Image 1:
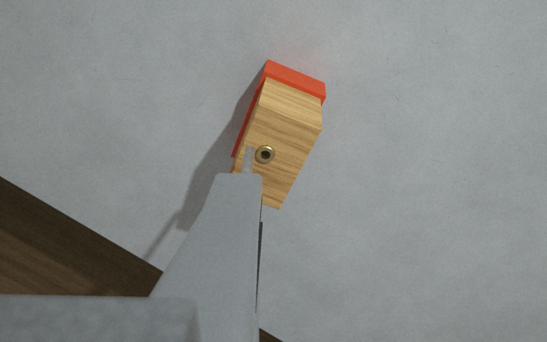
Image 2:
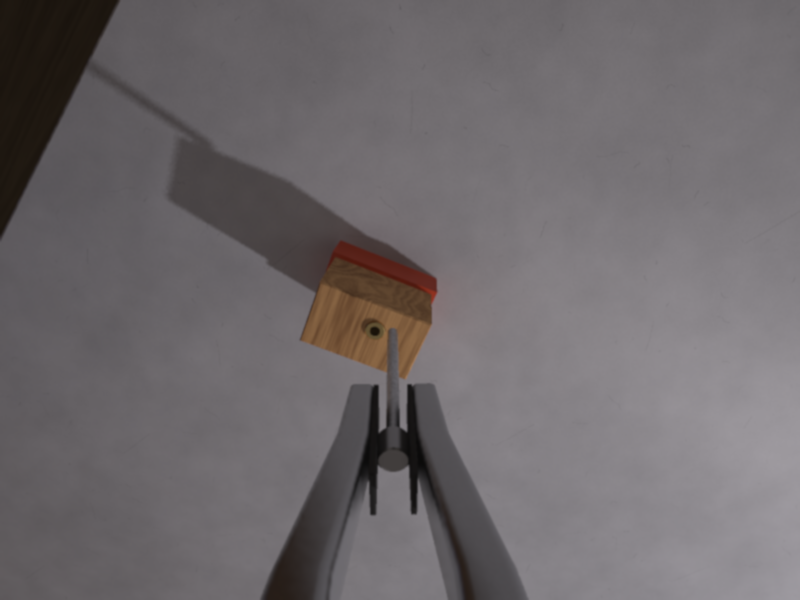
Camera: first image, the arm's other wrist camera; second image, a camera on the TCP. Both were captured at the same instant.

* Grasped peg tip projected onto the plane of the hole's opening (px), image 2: [394, 320]
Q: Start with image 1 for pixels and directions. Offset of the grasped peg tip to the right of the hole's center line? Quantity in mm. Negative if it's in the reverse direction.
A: -6.8
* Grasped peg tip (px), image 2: [392, 332]
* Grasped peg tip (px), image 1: [250, 150]
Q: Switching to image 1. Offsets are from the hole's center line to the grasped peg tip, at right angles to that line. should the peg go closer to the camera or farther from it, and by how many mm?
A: farther from the camera, 7.1 mm
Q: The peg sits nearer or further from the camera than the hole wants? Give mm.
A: Nearer, 7.1 mm.
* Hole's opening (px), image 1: [265, 155]
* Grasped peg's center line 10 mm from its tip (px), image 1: [248, 161]
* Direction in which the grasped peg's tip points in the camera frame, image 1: [0.02, -0.48, 0.88]
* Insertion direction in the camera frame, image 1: [0.08, -0.55, 0.83]
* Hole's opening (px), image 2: [374, 331]
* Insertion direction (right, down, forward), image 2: [0.06, -0.38, 0.92]
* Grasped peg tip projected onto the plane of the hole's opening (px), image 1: [253, 138]
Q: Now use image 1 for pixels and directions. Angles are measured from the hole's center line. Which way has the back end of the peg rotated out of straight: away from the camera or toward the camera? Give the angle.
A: Toward the camera, 5°
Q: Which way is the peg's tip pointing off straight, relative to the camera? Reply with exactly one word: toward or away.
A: away
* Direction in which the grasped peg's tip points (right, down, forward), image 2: [-0.02, -0.44, 0.90]
